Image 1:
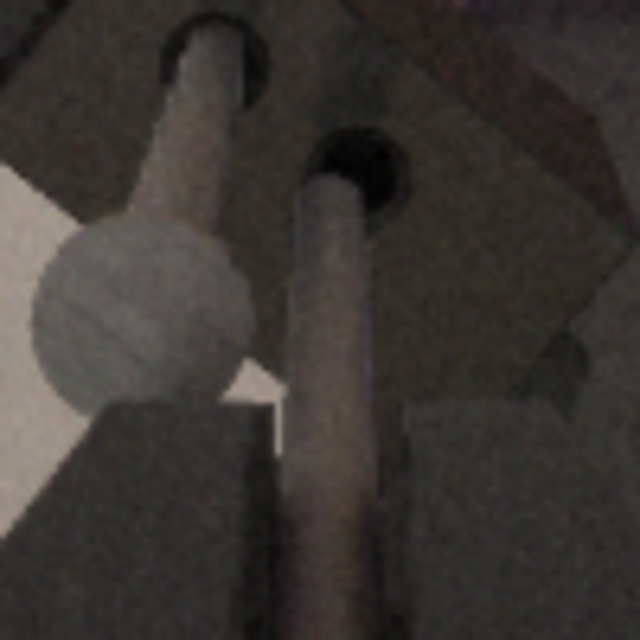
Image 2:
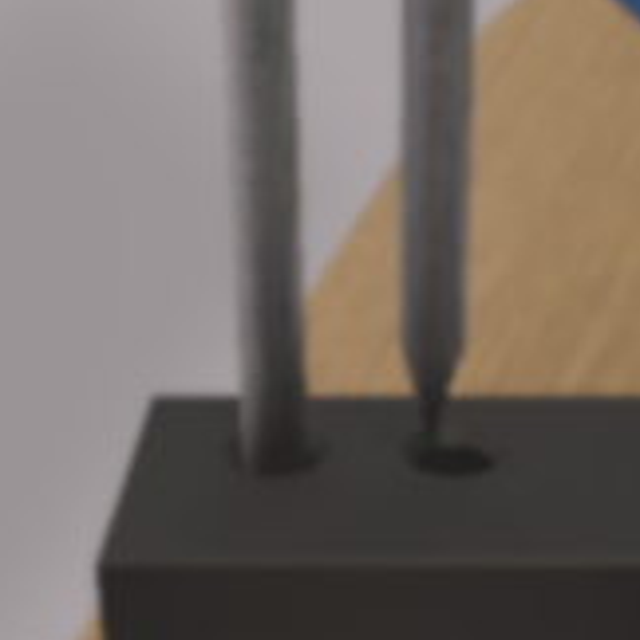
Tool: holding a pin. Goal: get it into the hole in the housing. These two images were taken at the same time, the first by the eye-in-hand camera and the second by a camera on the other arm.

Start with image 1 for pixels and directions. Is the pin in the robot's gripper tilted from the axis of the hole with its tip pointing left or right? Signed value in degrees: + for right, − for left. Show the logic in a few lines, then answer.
Tip at (328, 183)
50 mm back along its center line: (328, 488)
If it were straight, that would be at (308, 489)
The difference has a component of 19.9 px right
At about 24.02 px/mm, that's 19.9 / 24.02 = 0.8 mm
Its rear end leans asin(0.8 / 50) = 1° that way, so its tip points left
=> -1
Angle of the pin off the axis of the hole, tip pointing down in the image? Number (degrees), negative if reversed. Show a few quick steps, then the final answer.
Tip at (328, 183)
50 mm back along its center line: (328, 488)
If it were straight, that would be at (308, 489)
The difference has a component of 0.2 px up in the image
At about 23.33 px/mm, that's 0.2 / 23.33 = 0.0 mm
Its rear end leans asin(0.0 / 50) = 0° that way
=> 0
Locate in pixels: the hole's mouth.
(358, 180)
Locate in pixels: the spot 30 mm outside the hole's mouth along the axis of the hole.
(354, 333)
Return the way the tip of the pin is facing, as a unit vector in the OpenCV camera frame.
[-0.02, -0.09, 1.00]
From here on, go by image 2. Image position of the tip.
(430, 433)
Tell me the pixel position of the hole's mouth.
(454, 450)
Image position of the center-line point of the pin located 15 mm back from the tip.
(434, 206)
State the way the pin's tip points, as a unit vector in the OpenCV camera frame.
[-0.01, 0.92, 0.39]
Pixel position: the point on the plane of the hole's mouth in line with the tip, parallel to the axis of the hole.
(430, 457)
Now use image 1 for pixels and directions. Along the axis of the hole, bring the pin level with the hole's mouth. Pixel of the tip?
(329, 176)
